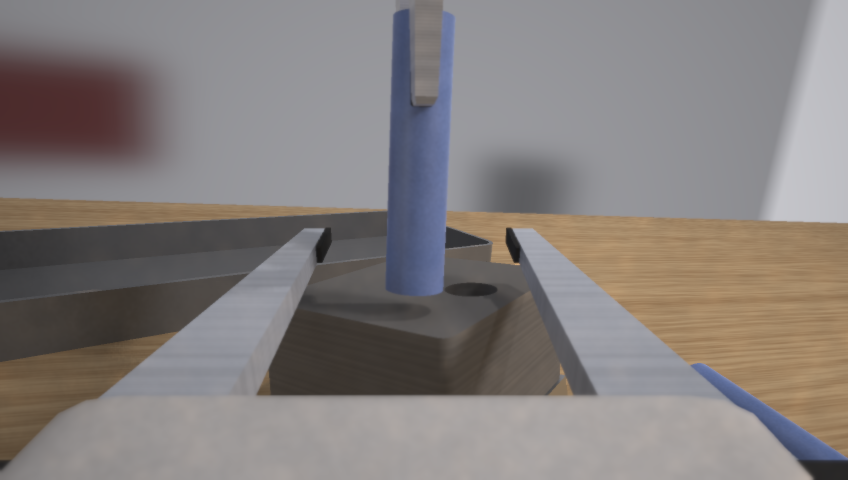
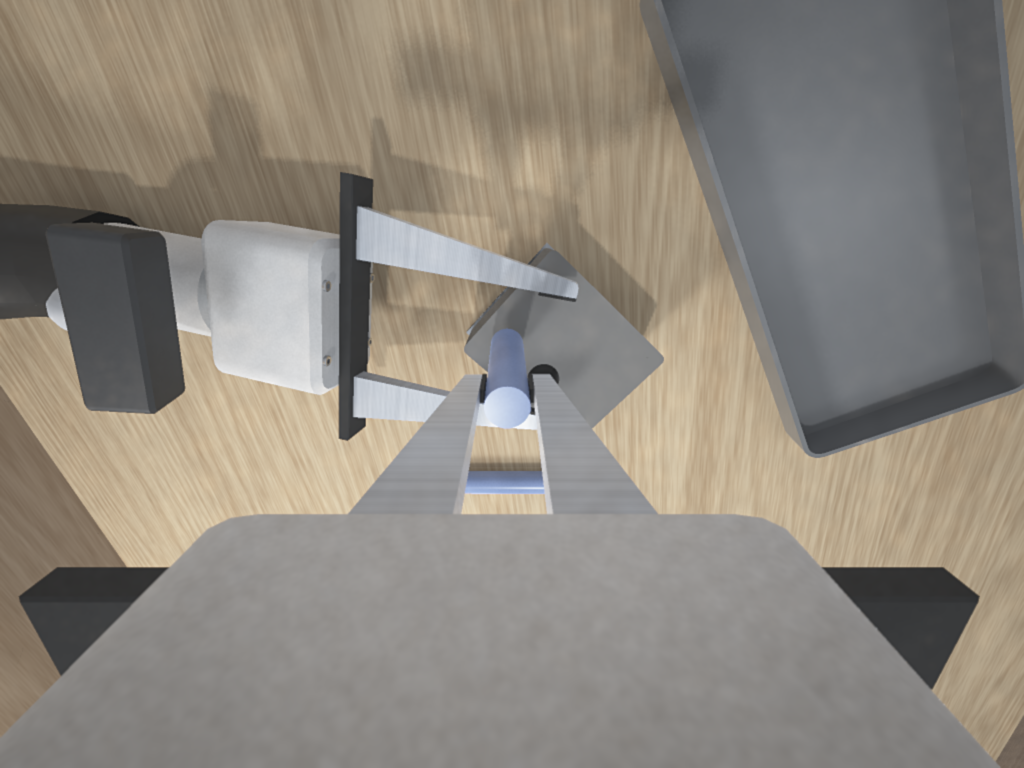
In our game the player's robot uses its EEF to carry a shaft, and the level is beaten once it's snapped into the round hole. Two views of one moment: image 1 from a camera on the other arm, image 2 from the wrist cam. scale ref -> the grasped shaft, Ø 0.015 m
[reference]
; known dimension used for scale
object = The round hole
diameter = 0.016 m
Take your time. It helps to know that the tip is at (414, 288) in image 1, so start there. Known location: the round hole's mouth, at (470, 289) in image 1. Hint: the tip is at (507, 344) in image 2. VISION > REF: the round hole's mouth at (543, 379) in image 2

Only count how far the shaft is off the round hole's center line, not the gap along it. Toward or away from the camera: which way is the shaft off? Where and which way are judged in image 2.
Toward the camera
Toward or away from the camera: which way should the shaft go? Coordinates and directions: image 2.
Away from the camera
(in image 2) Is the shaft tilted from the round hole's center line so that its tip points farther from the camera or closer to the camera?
closer
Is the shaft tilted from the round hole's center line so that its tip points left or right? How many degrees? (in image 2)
0.1° left
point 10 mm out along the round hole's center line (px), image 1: (470, 256)
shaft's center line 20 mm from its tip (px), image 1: (417, 211)
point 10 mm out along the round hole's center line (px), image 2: (544, 386)
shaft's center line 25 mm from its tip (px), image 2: (507, 362)
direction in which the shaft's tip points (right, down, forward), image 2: [-0.01, -0.39, 0.92]
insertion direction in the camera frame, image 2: [0.00, -0.33, 0.94]
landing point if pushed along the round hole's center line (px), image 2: (507, 341)
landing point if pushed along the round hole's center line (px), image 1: (414, 311)
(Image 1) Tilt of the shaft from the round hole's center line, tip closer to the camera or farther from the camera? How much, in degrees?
1.3° closer
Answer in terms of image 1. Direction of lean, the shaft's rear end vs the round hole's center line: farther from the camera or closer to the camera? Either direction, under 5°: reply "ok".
ok
